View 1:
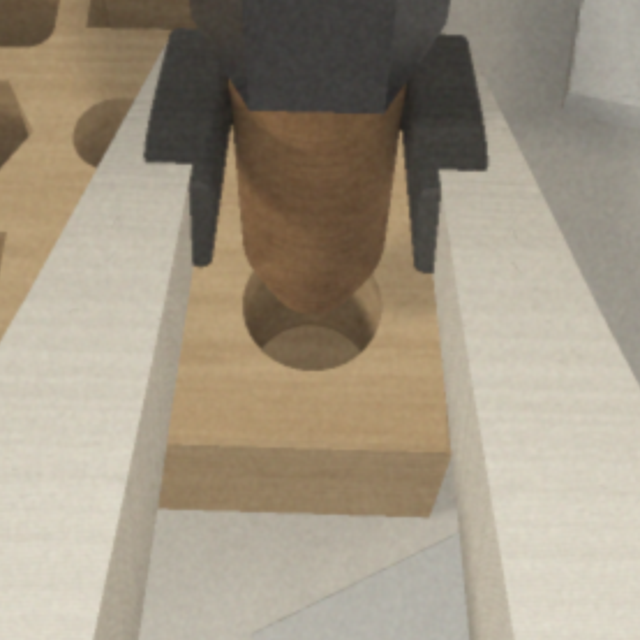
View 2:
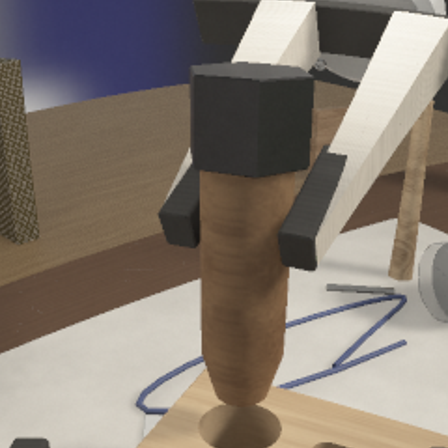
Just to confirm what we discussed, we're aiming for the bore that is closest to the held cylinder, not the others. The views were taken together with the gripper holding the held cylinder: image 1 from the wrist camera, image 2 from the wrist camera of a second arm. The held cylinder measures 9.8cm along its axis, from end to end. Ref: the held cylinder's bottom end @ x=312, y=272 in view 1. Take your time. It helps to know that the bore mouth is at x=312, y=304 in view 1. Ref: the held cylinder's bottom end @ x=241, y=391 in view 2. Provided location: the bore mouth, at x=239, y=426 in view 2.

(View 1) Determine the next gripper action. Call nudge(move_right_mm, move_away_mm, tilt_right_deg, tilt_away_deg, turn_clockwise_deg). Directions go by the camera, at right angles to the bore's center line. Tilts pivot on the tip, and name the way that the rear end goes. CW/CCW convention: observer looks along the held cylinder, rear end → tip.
nudge(0.0, 0.1, 0, 0, 0)
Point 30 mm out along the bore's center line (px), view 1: x=313, y=230
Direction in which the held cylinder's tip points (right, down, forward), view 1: [0.00, 0.56, 0.83]
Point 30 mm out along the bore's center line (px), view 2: x=242, y=347
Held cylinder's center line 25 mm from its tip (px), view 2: x=243, y=321
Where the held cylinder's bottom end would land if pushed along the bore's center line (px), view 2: x=240, y=426
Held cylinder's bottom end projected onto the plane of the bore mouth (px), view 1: x=312, y=304
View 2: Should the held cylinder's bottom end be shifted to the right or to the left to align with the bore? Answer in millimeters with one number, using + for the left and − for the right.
0.1
